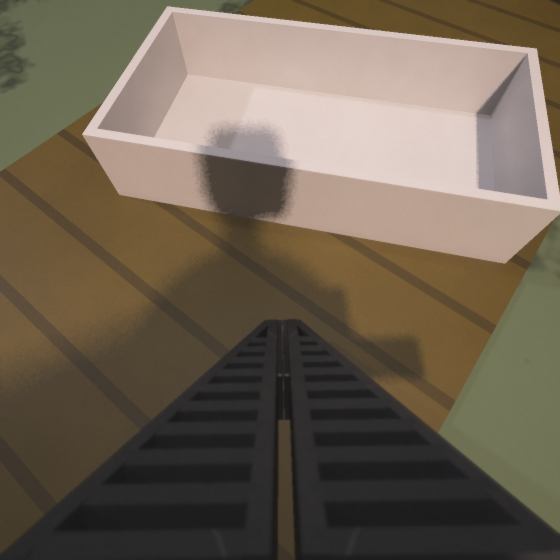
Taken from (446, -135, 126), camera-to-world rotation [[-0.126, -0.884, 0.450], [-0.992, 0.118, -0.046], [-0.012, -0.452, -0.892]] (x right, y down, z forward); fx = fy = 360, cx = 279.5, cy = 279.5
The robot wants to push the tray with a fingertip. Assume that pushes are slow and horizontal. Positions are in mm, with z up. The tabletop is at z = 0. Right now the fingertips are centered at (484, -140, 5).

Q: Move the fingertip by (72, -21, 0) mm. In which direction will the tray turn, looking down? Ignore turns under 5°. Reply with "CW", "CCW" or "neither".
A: neither

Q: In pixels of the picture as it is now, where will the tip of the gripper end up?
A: (309, 174)

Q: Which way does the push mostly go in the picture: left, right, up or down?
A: up

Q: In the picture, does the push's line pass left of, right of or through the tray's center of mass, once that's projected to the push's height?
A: Through it

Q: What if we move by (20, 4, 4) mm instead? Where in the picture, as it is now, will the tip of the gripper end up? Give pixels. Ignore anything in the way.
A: (264, 282)

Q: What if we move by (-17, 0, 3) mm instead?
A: (289, 385)

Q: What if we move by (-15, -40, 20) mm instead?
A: (429, 347)

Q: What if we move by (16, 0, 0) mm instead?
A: (276, 294)

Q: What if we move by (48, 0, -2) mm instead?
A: (267, 228)

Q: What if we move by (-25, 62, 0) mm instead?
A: (92, 440)
